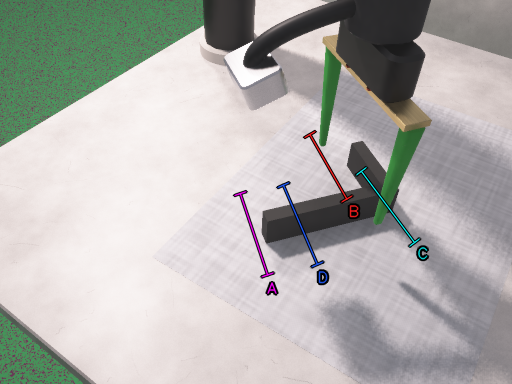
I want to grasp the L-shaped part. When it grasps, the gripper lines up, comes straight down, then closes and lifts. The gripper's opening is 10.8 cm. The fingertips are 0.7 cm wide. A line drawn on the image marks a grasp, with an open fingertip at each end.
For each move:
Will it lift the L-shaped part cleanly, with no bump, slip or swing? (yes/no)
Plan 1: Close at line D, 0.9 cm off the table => yes
